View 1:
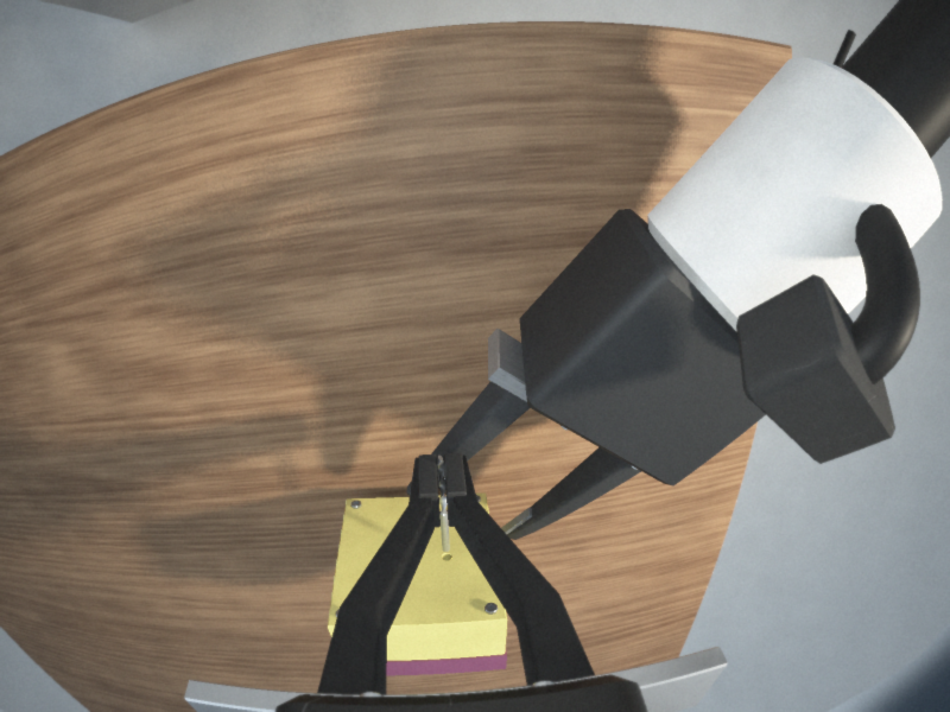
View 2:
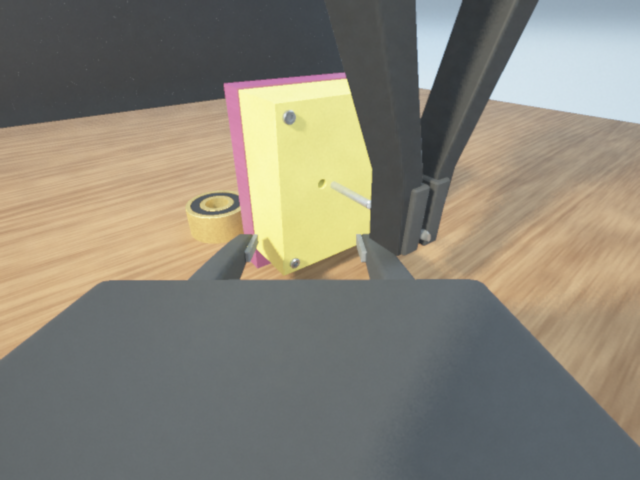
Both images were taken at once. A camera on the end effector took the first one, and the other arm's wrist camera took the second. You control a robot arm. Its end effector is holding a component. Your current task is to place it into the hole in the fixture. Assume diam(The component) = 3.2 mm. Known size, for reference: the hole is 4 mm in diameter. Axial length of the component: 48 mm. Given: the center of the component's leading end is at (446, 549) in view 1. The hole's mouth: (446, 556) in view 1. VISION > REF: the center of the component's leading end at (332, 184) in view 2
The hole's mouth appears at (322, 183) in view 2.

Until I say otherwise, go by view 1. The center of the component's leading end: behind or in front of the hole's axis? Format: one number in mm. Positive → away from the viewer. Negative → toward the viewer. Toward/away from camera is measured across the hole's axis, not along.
-2.2

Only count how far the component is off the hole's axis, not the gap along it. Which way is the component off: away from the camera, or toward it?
toward

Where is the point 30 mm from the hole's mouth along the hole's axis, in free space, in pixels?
(443, 505)

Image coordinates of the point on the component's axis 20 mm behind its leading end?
(443, 515)

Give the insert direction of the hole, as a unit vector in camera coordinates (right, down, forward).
[0.01, 0.90, 0.44]

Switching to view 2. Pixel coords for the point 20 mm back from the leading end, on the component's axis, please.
(366, 203)

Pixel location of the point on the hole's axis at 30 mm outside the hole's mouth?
(371, 212)

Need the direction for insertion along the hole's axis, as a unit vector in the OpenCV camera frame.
[-0.59, -0.45, 0.68]

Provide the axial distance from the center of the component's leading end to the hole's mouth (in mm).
7.1 mm

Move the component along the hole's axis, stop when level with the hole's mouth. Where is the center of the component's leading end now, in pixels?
(322, 178)

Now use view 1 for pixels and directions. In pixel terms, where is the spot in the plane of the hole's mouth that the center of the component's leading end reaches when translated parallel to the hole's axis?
(446, 560)
